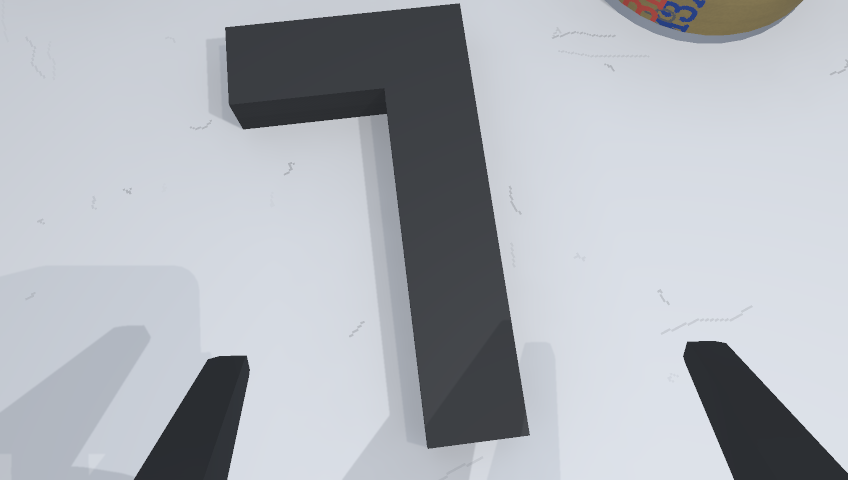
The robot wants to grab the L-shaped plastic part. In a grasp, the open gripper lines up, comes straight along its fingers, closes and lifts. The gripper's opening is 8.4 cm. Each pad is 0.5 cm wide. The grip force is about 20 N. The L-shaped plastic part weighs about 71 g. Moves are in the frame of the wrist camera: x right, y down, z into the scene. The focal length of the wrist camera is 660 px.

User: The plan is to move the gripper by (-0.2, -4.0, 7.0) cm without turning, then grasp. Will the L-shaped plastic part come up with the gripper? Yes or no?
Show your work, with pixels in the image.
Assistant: Open fingertips: (305, 184) and (586, 176)
Their height above the table: 1.0 cm
Way in: clear.
The fingers overlap it by 1.3 cm from their tips.
Width at the pads: 2.7 cm
Once gripped, the pads press on it about 5° from head-on.
Weight: about 71 g
Center of mass: (406, 174)
The pads can hold that.
Answer: Yes

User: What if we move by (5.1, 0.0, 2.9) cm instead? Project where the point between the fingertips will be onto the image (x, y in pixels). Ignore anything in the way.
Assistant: (676, 334)

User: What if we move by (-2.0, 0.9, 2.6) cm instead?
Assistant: (372, 376)

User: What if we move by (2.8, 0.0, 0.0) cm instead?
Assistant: (615, 355)

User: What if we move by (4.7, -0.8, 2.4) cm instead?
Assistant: (664, 303)
